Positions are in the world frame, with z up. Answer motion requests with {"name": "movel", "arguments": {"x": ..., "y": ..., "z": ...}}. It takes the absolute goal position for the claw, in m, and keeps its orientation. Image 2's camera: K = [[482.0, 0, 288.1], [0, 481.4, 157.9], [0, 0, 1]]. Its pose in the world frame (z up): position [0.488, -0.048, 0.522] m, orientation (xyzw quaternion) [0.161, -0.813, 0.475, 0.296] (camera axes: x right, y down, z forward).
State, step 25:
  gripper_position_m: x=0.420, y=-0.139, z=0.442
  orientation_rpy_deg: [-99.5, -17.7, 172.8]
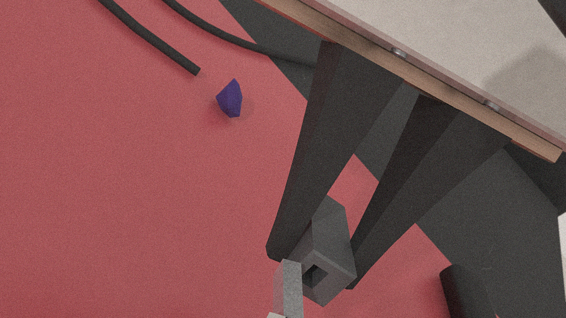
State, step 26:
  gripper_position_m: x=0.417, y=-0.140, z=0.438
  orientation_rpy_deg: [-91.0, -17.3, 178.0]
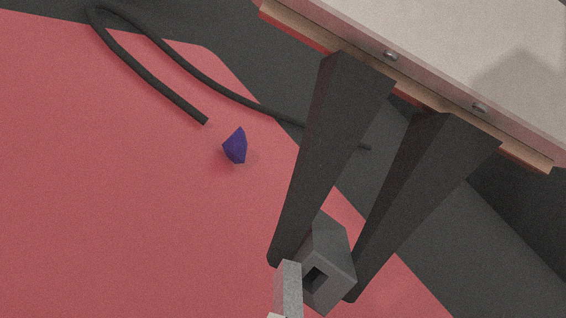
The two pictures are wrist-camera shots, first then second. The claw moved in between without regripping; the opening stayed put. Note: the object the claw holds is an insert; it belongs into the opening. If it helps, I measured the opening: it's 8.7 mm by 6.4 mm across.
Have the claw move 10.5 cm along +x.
{"name": "movel", "arguments": {"x": 0.522, "y": -0.140, "z": 0.438}}
